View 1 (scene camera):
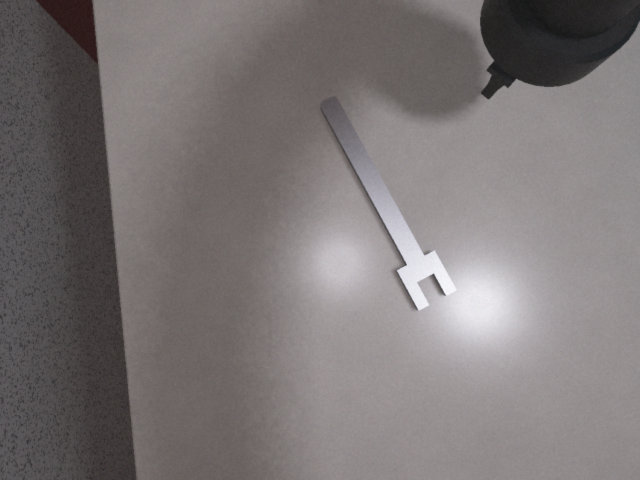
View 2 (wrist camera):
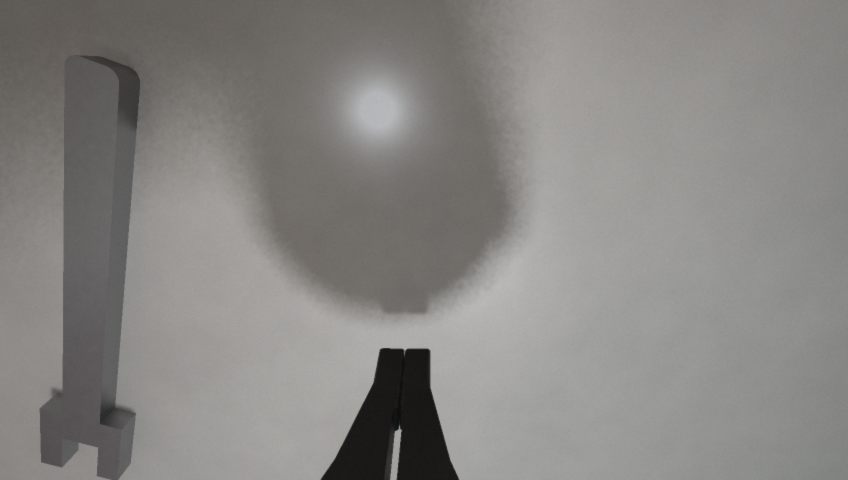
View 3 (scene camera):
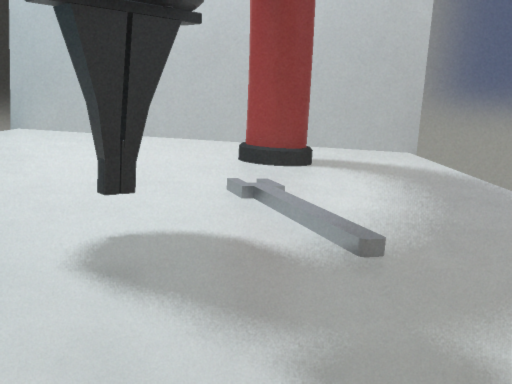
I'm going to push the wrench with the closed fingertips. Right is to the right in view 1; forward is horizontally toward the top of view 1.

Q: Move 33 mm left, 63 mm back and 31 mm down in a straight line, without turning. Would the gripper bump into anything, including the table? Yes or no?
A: Yes
